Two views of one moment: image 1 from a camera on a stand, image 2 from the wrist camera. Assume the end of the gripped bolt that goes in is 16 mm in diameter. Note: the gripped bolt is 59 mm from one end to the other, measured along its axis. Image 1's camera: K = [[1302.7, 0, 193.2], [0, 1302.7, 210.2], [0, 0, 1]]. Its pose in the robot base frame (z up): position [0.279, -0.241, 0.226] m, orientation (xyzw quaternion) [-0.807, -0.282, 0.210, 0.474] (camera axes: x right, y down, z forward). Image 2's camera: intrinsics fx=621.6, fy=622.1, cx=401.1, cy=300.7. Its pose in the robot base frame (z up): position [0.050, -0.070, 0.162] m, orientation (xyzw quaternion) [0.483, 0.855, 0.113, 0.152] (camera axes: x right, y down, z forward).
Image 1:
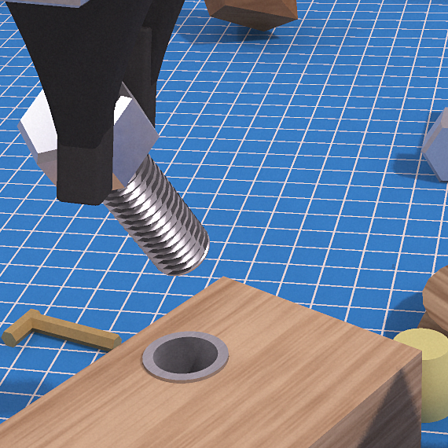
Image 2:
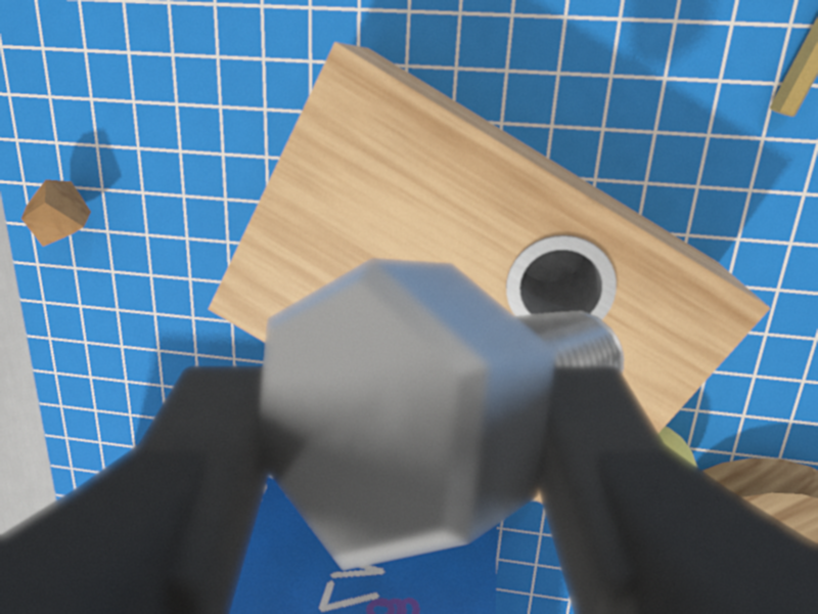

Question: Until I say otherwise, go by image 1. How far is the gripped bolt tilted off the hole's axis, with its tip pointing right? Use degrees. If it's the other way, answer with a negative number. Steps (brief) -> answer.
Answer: Tip at (182, 250)
30 mm back along its center line: (129, 183)
If it were straight, that would be at (173, 142)
The difference has a component of 46.8 px left
At about 4.22 px/mm, that's 46.8 / 4.22 = 11.1 mm
Its tail end leans asin(11.1 / 30) = 22° that way, so its tip points right
Final answer: 22

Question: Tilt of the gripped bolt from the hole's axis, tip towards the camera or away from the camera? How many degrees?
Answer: away, 24 degrees

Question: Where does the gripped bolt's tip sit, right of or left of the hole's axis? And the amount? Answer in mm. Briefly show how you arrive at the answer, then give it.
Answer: Tip at (182, 250), hole at (185, 354)
Gap along the axis ≈ 31.4 mm
Pushed straight in, it lands at (191, 354)
Its miss has a component of 6.2 px right
Scale that way ≈ 3.81 px/mm
Offset = 6.2 / 3.81 = 1.6 mm
Final answer: right, 1.6 mm
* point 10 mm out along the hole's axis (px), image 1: (182, 322)
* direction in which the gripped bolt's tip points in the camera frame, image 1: [0.41, 0.55, 0.73]
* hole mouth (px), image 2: (560, 288)
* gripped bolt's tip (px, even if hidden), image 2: (577, 358)
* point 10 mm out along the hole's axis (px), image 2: (565, 304)
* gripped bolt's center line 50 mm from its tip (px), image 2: (405, 404)
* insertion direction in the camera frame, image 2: [0.15, -0.34, 0.93]
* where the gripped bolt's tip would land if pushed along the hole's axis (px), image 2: (560, 295)

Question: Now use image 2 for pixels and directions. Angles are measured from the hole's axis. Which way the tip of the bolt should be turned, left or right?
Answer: It should be turned to the left.

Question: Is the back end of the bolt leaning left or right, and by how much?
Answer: Left, 20°
